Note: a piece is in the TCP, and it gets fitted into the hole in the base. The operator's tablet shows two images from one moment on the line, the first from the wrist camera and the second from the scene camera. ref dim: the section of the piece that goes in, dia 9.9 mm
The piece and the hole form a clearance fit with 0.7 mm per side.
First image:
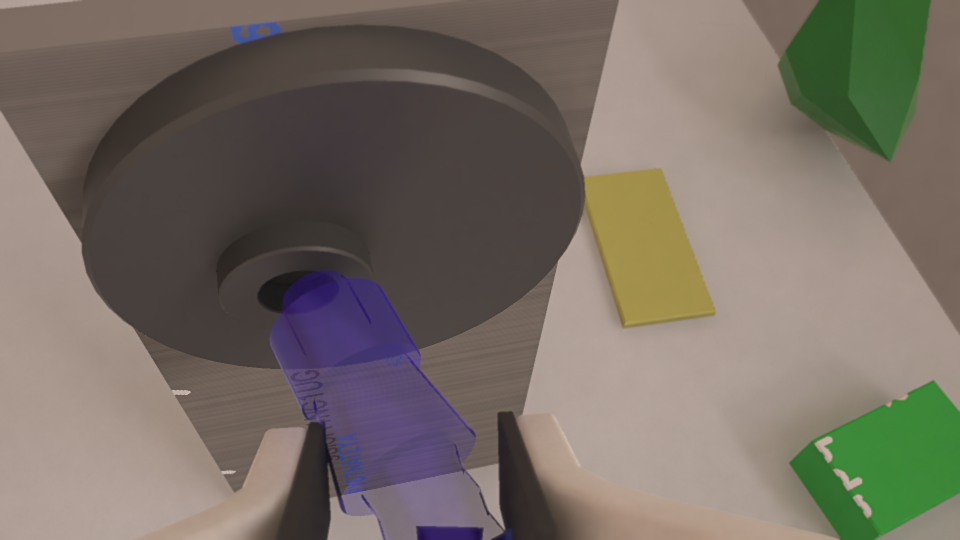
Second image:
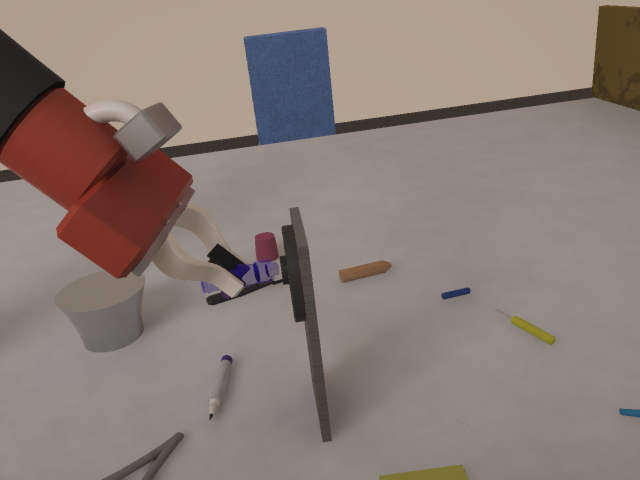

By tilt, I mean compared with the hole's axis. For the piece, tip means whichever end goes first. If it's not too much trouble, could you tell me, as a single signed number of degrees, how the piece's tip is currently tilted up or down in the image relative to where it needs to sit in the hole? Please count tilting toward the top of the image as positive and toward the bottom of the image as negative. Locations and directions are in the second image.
+4°
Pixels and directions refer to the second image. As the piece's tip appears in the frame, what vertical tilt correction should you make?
Tip tilted down
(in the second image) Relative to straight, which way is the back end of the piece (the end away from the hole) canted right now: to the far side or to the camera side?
Camera side
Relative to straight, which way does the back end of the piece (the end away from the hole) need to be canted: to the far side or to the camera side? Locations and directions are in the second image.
Far side
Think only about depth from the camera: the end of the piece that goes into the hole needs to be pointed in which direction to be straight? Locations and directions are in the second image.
Toward the camera
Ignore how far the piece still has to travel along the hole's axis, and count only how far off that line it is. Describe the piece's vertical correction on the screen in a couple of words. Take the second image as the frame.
Move it down
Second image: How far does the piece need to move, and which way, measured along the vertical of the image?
2.2 mm toward the bottom
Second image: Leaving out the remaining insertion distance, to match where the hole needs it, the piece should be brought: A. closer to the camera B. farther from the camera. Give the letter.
B
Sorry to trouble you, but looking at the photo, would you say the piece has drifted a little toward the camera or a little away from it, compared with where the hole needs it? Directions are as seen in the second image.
toward
